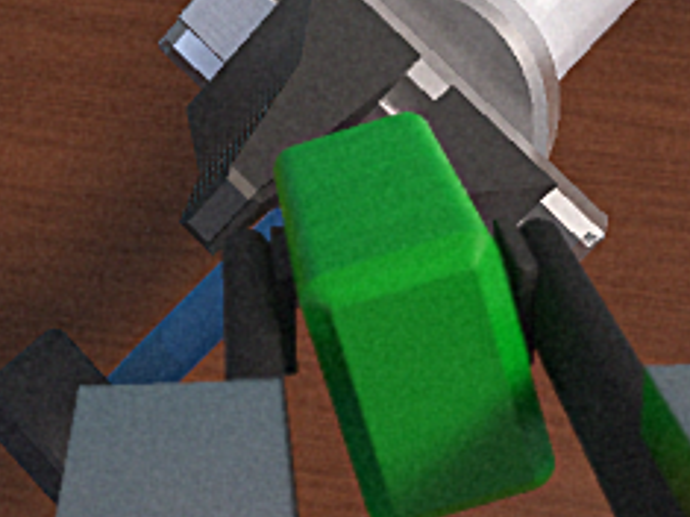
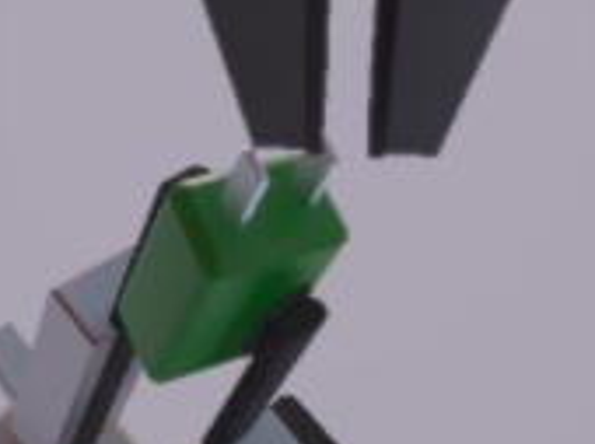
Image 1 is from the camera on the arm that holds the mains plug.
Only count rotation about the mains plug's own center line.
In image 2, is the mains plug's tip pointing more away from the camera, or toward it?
Toward
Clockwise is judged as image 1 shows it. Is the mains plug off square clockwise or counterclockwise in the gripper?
Counterclockwise
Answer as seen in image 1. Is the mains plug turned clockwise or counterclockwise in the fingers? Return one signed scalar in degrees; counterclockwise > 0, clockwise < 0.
16
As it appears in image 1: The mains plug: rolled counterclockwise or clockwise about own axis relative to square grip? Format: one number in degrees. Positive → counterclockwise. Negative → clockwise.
16
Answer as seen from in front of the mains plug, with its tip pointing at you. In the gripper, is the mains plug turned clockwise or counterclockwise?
Clockwise
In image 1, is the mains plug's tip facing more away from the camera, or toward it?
Away
